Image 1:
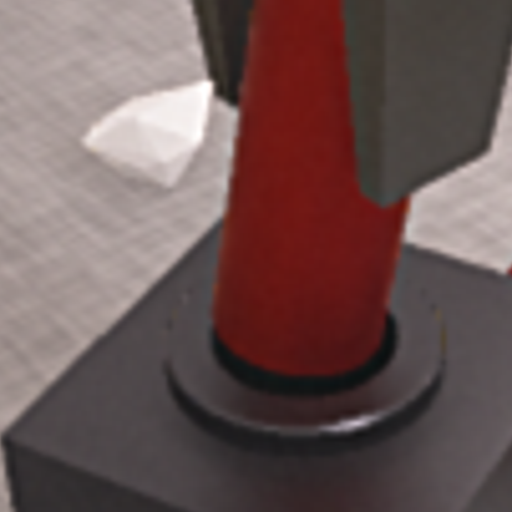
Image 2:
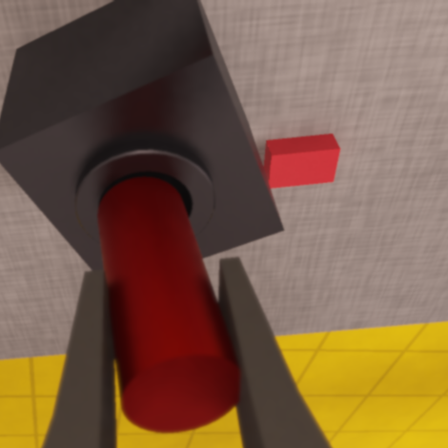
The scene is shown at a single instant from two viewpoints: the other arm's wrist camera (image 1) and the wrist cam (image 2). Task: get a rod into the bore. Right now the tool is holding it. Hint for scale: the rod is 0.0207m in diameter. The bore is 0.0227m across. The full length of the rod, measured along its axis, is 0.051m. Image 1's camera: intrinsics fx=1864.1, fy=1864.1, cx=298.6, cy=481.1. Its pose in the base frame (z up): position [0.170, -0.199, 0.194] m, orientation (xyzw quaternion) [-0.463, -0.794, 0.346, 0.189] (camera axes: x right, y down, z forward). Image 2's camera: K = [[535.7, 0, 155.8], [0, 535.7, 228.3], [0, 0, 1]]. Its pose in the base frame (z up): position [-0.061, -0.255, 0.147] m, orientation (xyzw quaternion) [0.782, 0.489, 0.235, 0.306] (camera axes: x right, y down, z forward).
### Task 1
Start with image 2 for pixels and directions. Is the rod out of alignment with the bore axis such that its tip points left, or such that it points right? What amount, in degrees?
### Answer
6° left
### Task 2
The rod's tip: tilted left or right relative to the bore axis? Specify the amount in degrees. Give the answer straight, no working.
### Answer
6° left
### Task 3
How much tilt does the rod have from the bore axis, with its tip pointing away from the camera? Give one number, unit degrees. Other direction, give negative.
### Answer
+7
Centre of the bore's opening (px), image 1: (304, 336)
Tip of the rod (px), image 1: (296, 319)
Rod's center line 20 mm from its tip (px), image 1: (321, 180)
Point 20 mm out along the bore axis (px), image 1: (301, 197)
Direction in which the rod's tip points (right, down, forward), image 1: [-0.14, 0.72, 0.68]
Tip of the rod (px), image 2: (140, 214)
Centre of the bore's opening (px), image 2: (145, 208)
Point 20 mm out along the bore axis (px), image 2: (150, 272)
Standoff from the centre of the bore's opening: 0.002 m
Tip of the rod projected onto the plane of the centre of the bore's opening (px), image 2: (140, 208)
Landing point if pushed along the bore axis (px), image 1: (297, 331)
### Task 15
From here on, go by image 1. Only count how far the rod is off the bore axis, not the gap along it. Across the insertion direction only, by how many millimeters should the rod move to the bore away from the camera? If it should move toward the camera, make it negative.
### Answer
-1 mm
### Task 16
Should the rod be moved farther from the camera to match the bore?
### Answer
No
